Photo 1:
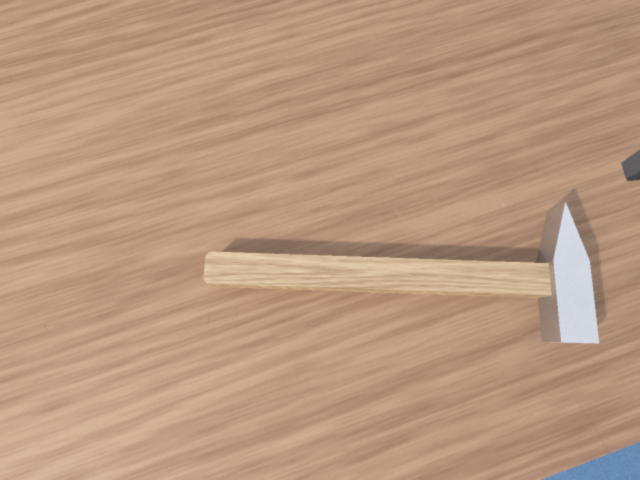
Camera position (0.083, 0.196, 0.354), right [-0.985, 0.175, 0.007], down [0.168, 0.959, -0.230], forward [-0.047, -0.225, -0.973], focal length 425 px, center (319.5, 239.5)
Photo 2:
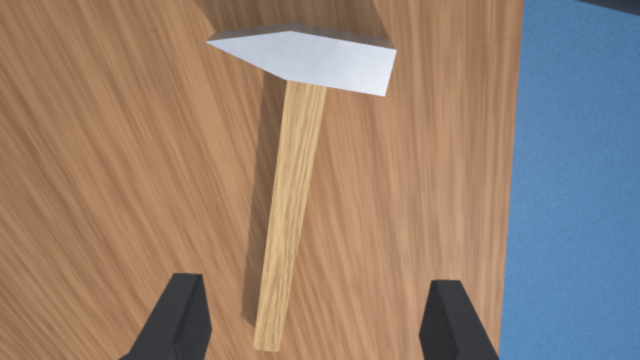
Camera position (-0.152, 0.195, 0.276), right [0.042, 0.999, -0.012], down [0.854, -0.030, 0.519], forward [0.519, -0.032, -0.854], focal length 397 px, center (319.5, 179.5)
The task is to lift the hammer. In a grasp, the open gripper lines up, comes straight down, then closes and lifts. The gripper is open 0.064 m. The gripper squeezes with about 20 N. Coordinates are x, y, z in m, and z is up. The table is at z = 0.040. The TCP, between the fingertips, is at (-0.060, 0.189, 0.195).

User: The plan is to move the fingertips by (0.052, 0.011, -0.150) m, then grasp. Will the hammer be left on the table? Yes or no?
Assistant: Yes

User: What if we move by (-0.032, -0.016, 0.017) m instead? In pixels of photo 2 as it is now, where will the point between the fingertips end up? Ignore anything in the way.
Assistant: (232, 267)

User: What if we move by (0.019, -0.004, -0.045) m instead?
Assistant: (309, 252)

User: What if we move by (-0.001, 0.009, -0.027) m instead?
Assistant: (343, 242)

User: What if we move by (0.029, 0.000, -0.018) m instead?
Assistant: (320, 320)
